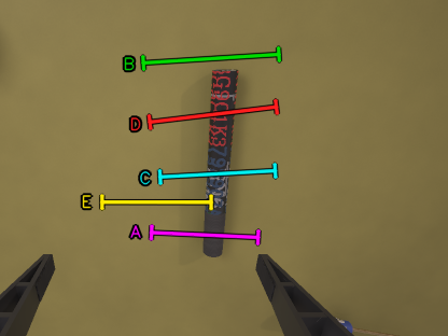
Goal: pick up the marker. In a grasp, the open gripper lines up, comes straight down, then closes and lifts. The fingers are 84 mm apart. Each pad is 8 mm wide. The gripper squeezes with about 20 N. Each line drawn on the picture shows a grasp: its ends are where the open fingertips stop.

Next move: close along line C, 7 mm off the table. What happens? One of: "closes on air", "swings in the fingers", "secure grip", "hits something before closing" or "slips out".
secure grip
